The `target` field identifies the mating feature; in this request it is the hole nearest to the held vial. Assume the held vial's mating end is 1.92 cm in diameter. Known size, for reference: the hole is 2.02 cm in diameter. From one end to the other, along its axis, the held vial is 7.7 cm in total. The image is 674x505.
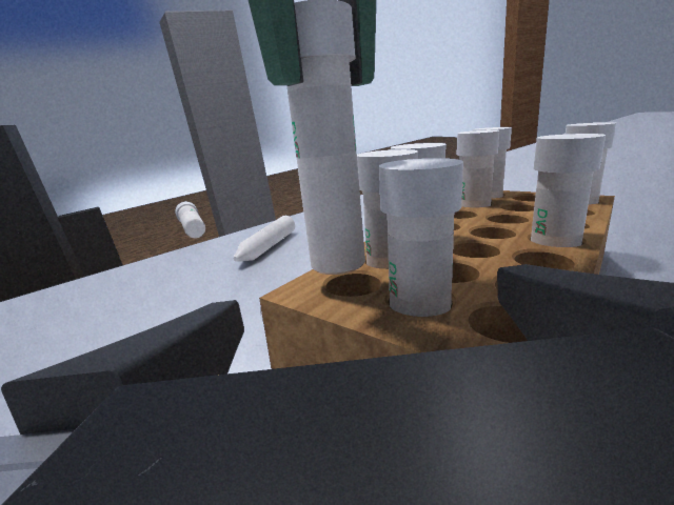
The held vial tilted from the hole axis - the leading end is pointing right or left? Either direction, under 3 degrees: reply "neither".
neither

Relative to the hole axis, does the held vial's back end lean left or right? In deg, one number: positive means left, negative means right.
+1

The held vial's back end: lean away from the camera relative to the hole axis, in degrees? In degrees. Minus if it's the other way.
+2

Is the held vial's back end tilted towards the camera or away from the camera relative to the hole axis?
away

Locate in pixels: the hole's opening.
[353, 282]

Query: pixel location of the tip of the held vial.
[338, 265]

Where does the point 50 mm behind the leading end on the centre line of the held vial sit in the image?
[322, 113]

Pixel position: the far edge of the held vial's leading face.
[338, 257]

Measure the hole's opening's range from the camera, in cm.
13.3 cm

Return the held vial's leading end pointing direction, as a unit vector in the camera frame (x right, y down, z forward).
[0.10, 0.94, 0.32]

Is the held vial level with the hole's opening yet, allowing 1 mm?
no

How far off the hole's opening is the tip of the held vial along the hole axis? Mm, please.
8.1 mm

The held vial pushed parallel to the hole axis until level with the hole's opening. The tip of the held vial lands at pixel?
[340, 286]

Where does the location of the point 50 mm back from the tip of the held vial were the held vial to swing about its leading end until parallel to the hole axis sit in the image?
[326, 112]
